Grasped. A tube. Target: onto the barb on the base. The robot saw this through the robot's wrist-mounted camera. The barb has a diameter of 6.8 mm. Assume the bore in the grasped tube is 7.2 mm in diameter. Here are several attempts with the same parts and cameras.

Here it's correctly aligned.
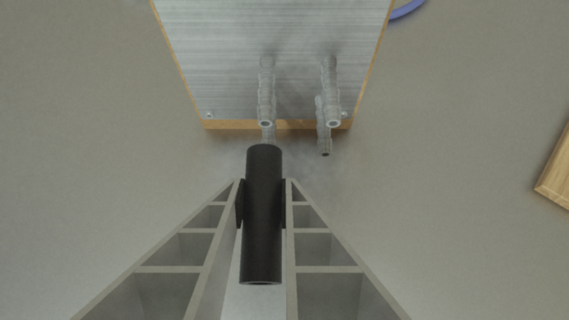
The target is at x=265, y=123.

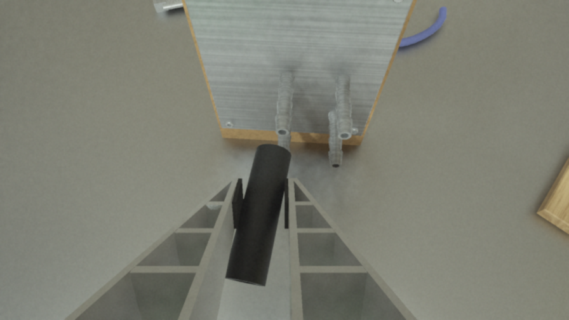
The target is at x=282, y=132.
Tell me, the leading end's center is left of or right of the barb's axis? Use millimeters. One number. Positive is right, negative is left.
-2.4
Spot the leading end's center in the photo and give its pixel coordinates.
x=274, y=152
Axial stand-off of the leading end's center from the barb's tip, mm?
15.5 mm

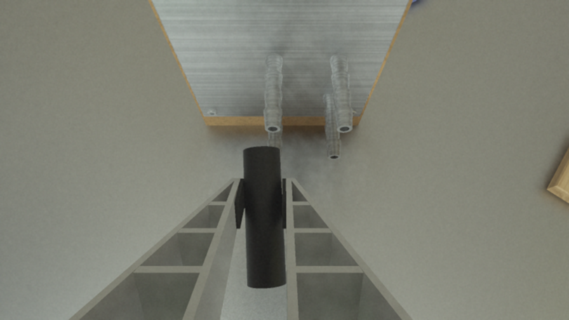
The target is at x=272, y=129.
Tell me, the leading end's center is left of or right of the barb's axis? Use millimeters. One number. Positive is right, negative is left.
-3.7
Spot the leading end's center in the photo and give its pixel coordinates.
x=261, y=149
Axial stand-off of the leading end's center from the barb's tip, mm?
7.8 mm

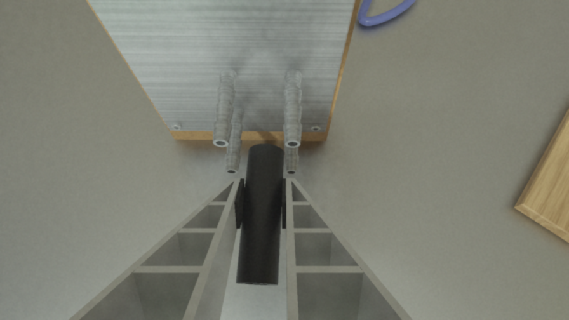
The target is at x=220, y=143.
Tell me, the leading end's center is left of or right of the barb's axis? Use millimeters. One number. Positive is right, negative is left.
+15.8
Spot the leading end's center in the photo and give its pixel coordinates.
x=266, y=151
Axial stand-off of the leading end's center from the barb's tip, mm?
1.9 mm

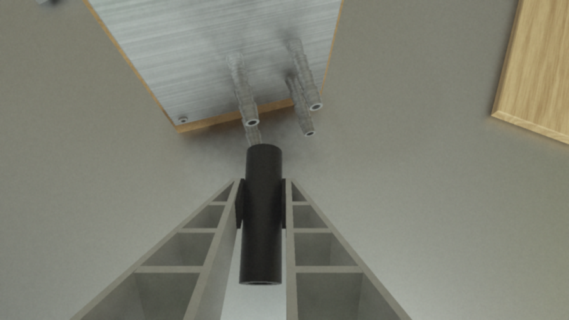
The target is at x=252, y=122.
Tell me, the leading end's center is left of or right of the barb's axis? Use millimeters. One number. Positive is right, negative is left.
+1.4
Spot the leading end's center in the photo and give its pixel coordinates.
x=264, y=151
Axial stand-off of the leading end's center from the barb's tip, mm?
13.4 mm

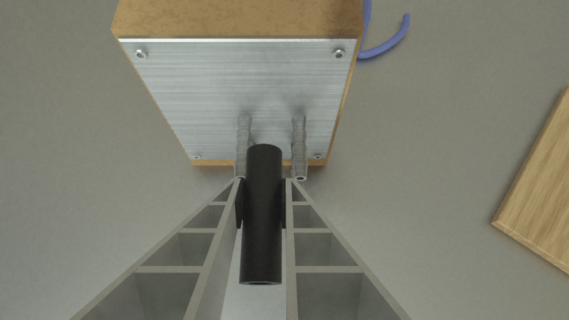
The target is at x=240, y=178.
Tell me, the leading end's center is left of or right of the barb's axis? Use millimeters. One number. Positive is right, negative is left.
+8.4
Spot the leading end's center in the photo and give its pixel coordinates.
x=264, y=151
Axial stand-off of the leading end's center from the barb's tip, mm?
0.1 mm

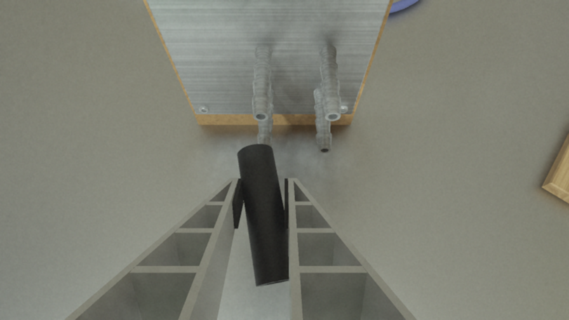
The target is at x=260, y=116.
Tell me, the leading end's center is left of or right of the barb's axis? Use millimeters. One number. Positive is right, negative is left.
-1.5
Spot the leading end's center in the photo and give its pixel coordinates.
x=254, y=151
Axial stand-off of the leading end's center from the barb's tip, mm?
10.4 mm

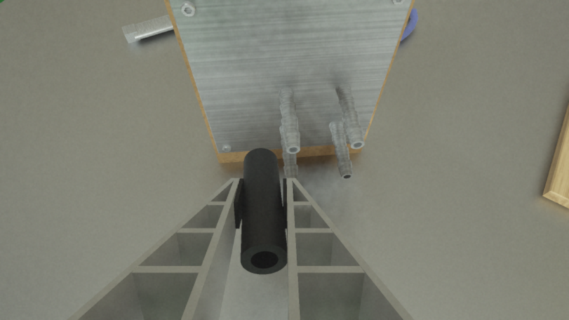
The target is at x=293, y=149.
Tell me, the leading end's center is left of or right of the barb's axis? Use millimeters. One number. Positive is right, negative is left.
-12.5
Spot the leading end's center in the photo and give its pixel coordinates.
x=260, y=161
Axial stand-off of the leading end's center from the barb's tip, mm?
5.0 mm
